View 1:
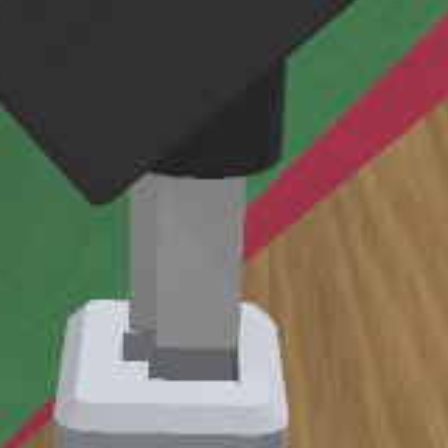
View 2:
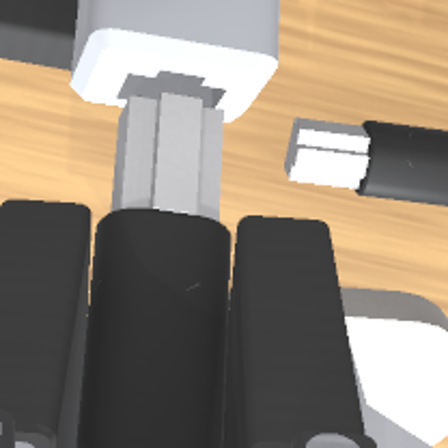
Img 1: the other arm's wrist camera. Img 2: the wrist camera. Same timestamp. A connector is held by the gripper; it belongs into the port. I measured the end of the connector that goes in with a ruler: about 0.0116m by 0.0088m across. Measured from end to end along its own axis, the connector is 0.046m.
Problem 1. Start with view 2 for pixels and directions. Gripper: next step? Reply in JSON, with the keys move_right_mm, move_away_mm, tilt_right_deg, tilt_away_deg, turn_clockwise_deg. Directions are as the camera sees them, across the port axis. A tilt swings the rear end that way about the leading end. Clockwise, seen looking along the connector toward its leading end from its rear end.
{"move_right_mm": -0.1, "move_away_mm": -0.3, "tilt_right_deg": 0, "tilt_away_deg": 0, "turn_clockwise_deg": 0}
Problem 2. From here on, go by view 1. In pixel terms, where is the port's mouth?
(193, 347)
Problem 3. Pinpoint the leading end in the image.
(196, 320)
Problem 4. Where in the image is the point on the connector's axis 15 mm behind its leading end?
(201, 147)
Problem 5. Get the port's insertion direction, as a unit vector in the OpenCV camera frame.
[-0.01, 0.92, 0.38]
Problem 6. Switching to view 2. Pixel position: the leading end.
(170, 112)
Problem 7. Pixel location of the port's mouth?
(170, 94)
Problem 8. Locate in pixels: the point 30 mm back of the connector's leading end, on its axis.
(155, 355)
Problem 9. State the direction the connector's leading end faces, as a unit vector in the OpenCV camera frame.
[0.07, -0.89, 0.46]
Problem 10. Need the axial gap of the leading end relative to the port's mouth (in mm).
2.3 mm
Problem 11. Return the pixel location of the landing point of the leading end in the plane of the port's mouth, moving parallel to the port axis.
(171, 94)
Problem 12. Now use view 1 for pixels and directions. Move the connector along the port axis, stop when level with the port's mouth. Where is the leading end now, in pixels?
(195, 346)
